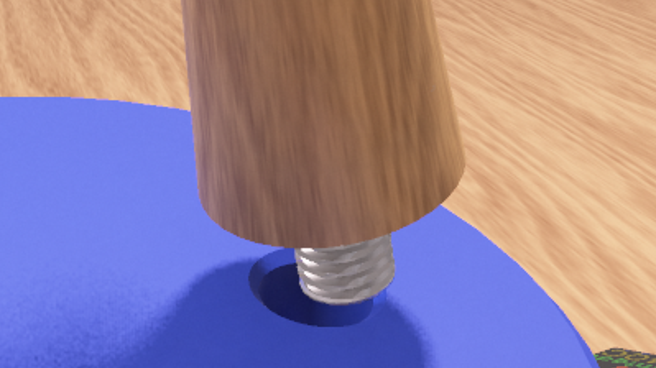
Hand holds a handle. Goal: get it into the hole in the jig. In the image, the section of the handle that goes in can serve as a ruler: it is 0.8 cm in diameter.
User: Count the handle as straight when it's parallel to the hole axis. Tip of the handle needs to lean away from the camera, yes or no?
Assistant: No

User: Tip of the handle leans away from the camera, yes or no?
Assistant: Yes

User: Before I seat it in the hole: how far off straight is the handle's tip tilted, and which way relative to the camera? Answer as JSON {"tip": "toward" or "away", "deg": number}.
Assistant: {"tip": "away", "deg": 2.0}

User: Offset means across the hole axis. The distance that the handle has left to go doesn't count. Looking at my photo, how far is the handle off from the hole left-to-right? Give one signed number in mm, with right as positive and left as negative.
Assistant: +2.3 mm

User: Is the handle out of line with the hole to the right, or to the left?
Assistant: right

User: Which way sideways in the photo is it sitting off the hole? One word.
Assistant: right

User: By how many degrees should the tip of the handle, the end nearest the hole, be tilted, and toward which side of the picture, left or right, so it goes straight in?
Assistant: 15.3° to the left

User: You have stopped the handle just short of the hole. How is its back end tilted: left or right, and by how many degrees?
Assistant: Left, 15.3°

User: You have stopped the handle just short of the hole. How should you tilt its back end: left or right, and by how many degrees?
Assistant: Right, 15.3°

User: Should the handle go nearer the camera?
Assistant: No

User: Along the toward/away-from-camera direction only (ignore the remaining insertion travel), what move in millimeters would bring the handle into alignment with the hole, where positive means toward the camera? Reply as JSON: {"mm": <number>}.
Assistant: {"mm": -0.8}
